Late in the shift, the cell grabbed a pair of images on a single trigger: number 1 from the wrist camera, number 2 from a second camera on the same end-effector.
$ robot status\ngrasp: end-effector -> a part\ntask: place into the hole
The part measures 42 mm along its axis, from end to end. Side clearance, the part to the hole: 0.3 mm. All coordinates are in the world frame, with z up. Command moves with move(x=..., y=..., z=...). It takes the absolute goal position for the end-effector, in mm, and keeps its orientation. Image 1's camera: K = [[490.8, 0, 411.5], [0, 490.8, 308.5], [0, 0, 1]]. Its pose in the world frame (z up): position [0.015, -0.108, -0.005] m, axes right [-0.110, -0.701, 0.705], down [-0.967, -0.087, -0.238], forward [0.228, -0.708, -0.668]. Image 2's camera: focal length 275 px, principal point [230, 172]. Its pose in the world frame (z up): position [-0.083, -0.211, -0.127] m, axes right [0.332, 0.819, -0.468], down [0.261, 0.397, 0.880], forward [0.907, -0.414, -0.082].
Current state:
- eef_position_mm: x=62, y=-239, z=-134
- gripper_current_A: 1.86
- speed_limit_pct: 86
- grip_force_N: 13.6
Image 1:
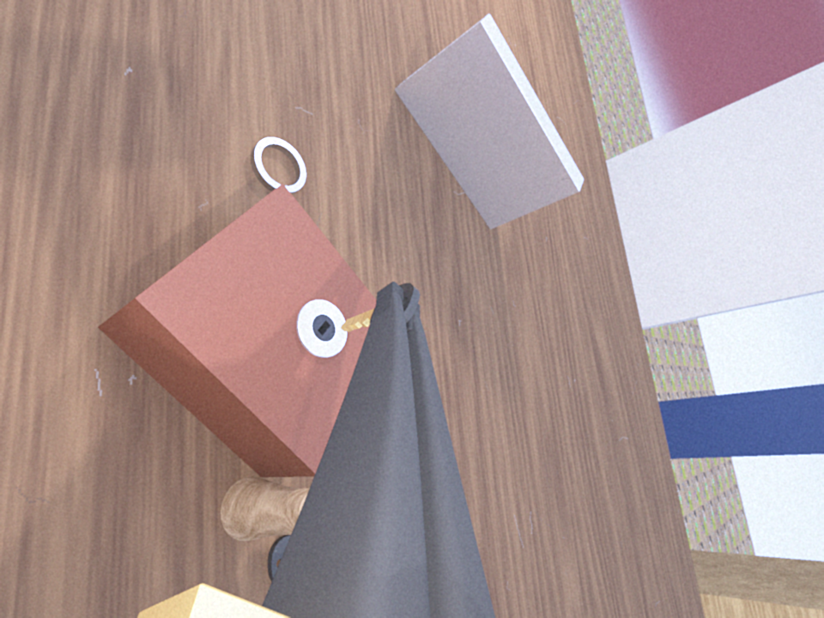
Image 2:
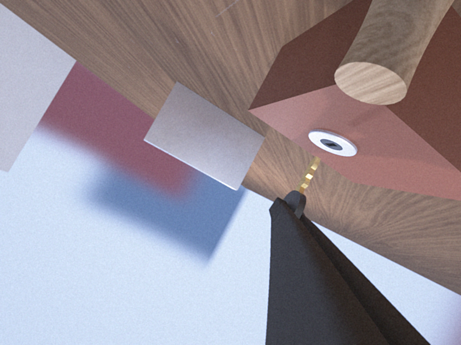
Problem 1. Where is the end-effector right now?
x=62, y=-239, z=-134

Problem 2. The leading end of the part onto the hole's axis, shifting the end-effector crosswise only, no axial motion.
move(x=64, y=-236, z=-134)
